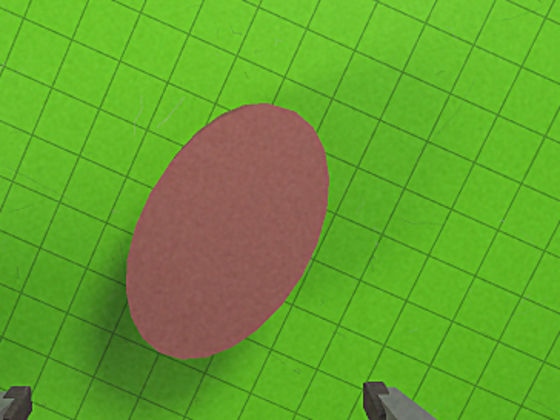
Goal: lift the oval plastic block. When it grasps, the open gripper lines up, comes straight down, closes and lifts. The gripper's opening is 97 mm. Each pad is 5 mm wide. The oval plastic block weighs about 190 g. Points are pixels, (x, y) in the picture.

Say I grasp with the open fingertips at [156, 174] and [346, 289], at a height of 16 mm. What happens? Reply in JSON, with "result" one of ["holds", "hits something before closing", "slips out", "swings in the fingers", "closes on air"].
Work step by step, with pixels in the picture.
Way in: clear.
The fingers overlap it by 18 mm from their tips.
Width at the pads: 69 mm
Once gripped, the pads press on it head-on.
Weight: about 190 g
Center of mass: [226, 224], 3 mm horizontally from the middle of where it's gripped
The pads can hold that.
Answer: {"result": "holds"}
